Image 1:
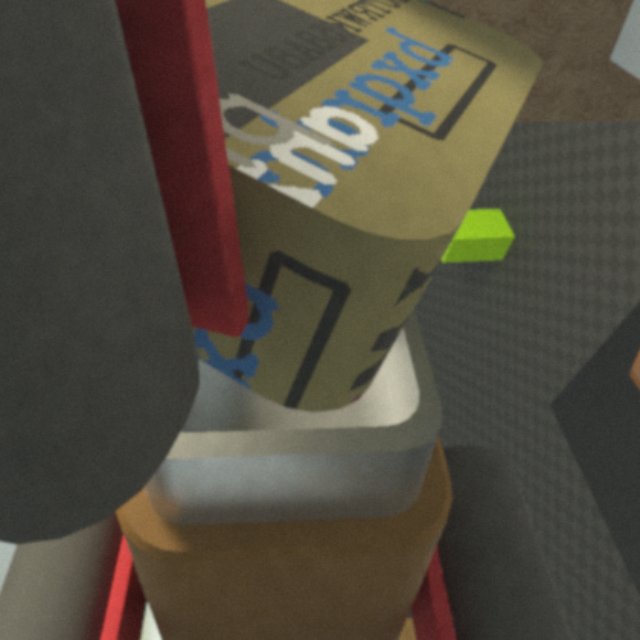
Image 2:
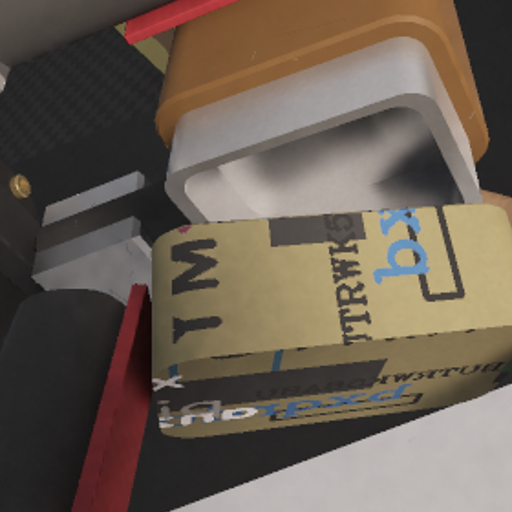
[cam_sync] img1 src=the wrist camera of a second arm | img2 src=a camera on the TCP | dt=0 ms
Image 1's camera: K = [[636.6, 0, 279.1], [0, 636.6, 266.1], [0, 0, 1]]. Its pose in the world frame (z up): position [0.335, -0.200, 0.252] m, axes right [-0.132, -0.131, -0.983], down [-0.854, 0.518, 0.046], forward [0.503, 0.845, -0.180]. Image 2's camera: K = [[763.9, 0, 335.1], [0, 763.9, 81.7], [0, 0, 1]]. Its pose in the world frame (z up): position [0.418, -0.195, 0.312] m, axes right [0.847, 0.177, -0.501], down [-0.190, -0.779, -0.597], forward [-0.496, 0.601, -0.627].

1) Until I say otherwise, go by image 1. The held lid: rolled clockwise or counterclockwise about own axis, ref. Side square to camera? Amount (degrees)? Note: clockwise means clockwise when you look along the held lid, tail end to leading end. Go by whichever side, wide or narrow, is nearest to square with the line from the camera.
Clockwise, 17 degrees
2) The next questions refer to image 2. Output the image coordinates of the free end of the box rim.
(326, 196)
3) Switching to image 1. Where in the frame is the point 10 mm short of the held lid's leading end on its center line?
(313, 87)
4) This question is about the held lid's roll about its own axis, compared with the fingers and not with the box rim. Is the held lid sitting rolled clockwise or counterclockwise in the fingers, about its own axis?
Clockwise
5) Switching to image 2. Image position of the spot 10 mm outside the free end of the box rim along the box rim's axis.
(328, 259)
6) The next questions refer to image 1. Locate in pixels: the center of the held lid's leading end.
(280, 194)
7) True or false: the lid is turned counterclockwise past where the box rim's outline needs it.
False
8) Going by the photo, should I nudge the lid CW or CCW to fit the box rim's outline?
Nudge it 30° CCW.
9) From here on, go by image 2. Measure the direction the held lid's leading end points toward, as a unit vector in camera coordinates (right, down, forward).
[-0.15, -0.79, 0.60]
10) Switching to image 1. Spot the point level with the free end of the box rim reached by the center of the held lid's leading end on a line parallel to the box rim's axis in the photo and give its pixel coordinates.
(279, 287)
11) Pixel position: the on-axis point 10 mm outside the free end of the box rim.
(279, 202)
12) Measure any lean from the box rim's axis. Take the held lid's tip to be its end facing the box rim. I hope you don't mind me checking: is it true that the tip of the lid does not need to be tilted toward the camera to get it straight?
Yes
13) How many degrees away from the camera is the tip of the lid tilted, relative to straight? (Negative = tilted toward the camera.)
-2°
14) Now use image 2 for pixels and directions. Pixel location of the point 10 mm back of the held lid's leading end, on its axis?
(339, 351)
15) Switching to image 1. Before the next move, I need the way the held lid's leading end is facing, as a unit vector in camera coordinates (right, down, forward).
[-0.25, 0.73, 0.63]
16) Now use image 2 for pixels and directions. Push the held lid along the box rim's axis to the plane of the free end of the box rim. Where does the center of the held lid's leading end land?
(324, 197)
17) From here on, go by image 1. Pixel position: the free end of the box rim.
(278, 285)
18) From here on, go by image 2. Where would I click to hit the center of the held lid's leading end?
(326, 268)
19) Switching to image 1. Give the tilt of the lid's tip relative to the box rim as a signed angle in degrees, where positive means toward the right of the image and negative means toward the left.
-14°
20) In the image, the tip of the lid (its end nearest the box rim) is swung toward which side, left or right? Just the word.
left
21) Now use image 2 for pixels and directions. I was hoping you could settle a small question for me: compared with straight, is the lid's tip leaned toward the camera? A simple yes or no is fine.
Yes
